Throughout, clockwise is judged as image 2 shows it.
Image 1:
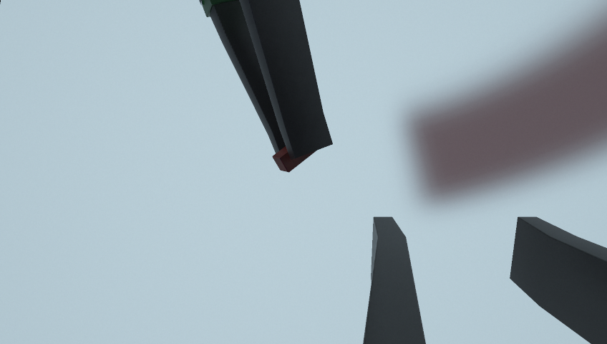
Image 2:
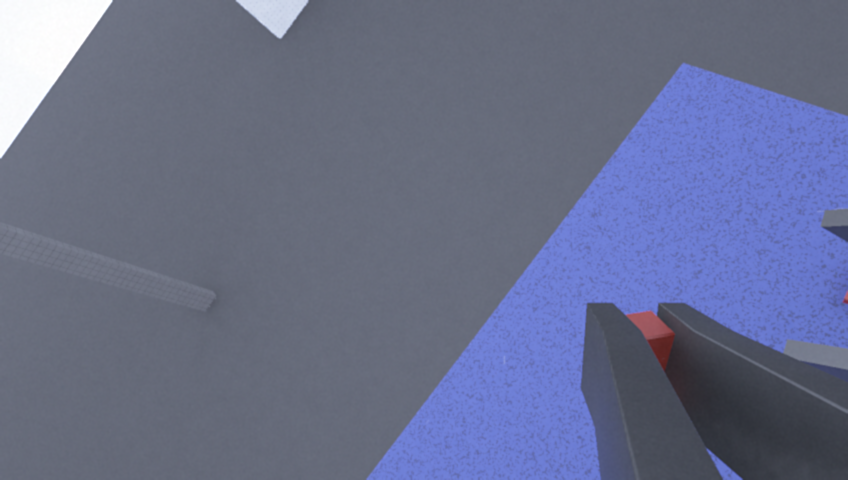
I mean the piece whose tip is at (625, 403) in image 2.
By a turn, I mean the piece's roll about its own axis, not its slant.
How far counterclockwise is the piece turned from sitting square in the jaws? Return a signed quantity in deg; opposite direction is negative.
13.5

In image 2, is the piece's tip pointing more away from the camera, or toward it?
away
